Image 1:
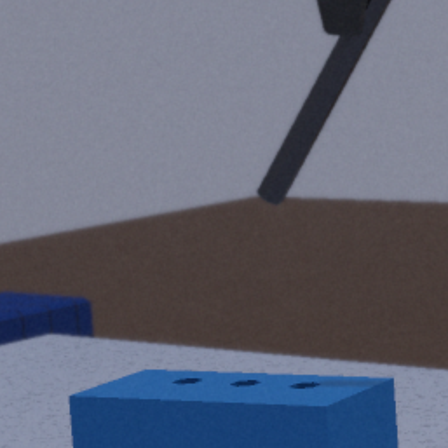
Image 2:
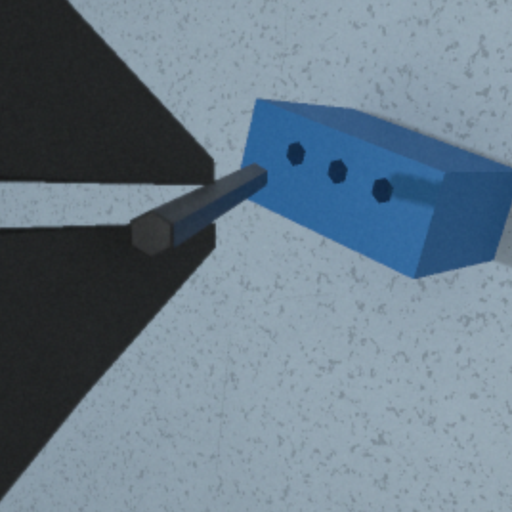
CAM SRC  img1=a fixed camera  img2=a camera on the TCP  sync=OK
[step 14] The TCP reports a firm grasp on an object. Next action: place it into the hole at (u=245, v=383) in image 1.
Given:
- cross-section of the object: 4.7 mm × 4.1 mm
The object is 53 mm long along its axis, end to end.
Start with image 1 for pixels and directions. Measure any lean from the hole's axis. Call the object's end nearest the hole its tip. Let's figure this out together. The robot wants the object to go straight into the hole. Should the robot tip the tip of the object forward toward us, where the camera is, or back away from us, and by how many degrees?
Forward toward us, 15 degrees.
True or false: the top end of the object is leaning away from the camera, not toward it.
False
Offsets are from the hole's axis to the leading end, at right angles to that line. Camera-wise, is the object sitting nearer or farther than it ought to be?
nearer
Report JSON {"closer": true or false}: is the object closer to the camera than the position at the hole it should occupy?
{"closer": true}
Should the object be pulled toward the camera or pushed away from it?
pushed
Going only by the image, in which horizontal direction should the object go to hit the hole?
Leftward
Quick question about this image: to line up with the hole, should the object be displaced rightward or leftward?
It should be displaced leftward.
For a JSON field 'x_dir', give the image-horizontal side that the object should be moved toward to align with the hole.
left
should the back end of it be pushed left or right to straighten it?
left
